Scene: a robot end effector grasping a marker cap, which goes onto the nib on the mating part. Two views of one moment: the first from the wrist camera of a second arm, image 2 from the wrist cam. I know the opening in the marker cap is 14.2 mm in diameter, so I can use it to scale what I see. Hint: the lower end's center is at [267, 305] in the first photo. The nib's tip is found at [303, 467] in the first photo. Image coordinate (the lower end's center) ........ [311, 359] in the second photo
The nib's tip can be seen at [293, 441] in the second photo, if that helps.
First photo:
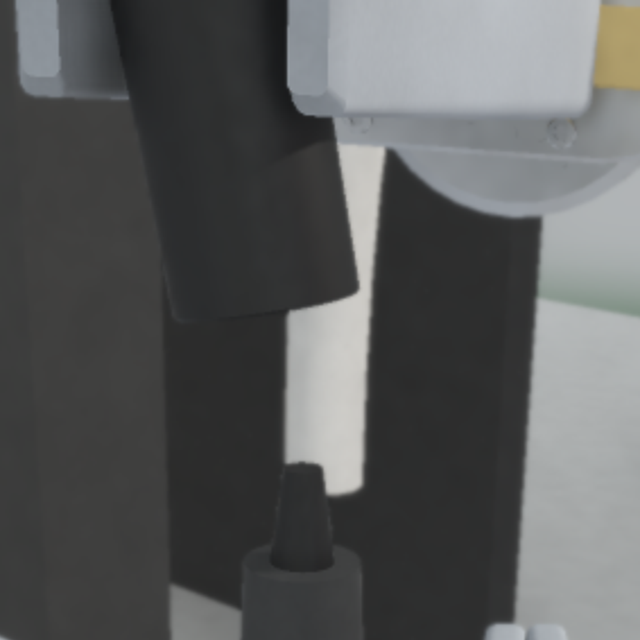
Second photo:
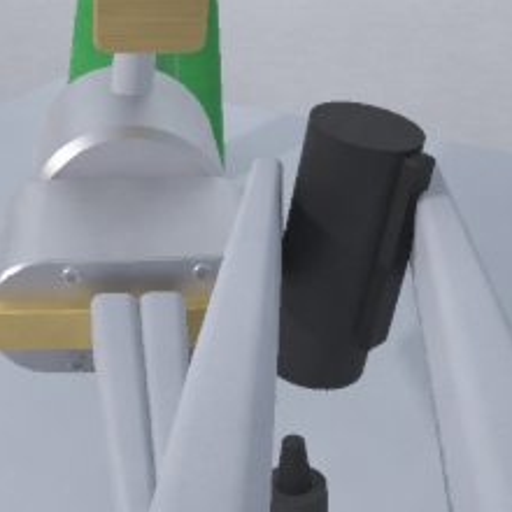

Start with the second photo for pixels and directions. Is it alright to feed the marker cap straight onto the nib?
Not yet. Swing the marker cap's tail end 11 degrees left, pivoting on its lower end. Move the marker cap 3 mm left and 2 mm toward the camera. Then slide it straight on.
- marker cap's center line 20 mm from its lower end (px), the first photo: [226, 79]
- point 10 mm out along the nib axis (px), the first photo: [304, 367]
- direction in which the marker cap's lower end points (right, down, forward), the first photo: [0.13, 0.94, 0.32]
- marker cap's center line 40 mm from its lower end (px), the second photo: [364, 139]
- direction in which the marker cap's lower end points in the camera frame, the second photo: [-0.20, 0.90, 0.38]
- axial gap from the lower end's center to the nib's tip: 16 mm
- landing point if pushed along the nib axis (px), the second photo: [311, 435]
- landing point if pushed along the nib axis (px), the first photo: [267, 468]
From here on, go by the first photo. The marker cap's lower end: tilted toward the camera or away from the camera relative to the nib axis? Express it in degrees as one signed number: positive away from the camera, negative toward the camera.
-5
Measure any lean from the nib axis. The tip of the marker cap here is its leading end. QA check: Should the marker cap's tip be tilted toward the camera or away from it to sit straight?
The tip should be tilted 5° away from the camera.
